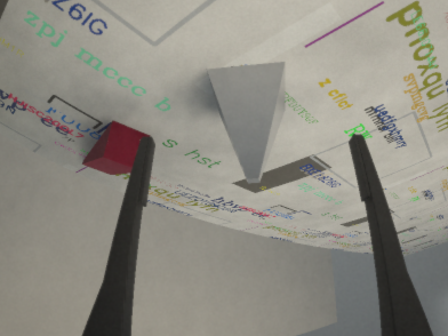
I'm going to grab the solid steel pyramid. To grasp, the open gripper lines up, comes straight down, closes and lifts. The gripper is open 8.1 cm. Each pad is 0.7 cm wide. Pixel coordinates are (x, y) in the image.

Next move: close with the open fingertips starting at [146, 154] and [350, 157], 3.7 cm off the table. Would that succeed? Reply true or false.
true
